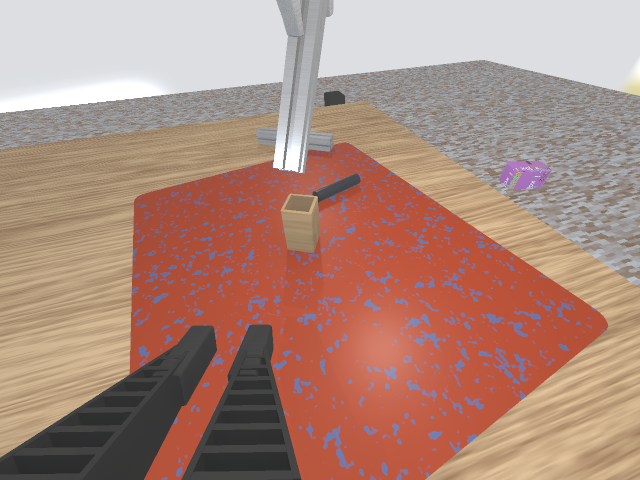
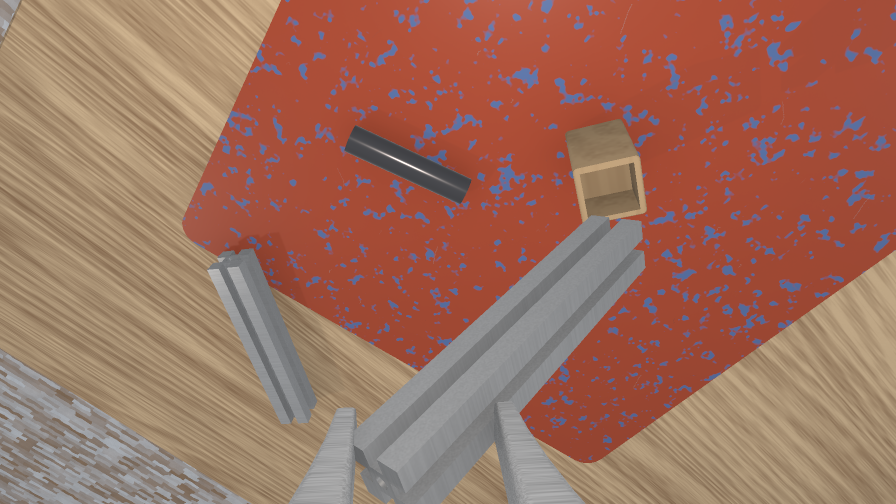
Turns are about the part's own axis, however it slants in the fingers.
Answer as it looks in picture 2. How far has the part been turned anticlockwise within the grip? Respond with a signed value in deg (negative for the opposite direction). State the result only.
22
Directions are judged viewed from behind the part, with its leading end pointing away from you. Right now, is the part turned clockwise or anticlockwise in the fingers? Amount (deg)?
22° anticlockwise
